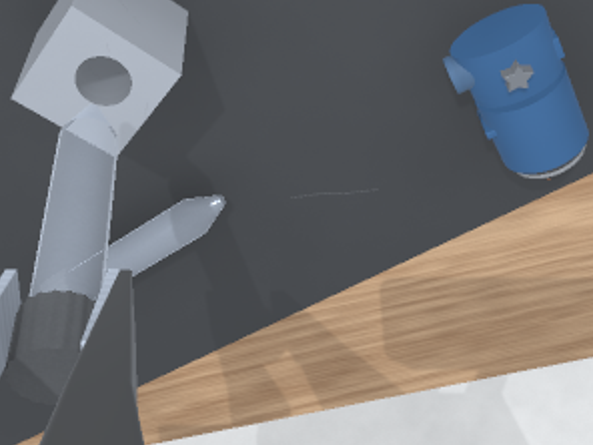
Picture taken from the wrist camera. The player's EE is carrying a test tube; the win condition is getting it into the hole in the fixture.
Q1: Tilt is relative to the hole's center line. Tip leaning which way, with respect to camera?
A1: Toward the camera.
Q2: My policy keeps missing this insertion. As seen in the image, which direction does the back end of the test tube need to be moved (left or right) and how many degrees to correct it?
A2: Left, 3 degrees
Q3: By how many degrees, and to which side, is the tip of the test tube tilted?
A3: 3° to the left
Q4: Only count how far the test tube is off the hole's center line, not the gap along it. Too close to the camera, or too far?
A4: Too close.
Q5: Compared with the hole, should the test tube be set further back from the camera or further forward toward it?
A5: Further back
